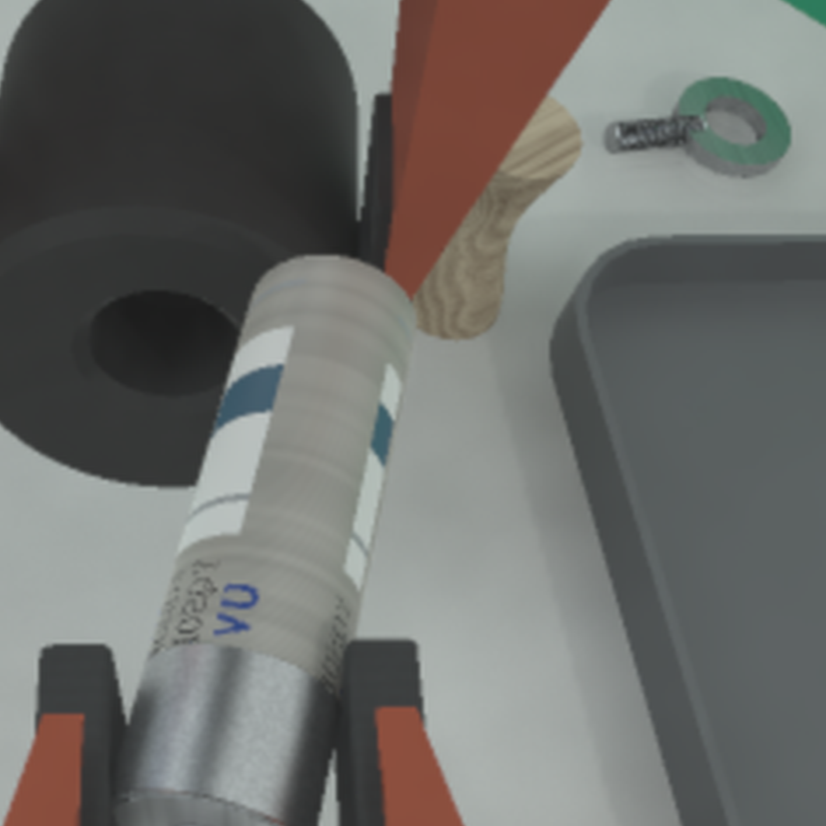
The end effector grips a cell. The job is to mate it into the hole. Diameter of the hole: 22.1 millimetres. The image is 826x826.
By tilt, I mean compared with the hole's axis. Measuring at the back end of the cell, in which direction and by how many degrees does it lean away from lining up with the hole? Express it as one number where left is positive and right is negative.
+10°
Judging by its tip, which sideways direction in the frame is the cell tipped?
Right
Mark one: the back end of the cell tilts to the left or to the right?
left
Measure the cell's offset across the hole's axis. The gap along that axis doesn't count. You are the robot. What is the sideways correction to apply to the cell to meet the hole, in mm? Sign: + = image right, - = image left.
-22.2 mm
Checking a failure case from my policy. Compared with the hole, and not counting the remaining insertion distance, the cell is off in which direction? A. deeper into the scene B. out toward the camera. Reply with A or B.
B
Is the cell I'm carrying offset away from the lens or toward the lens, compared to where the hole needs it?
It's offset toward the lens.
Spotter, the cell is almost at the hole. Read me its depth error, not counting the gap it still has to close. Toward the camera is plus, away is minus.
+19.1 mm
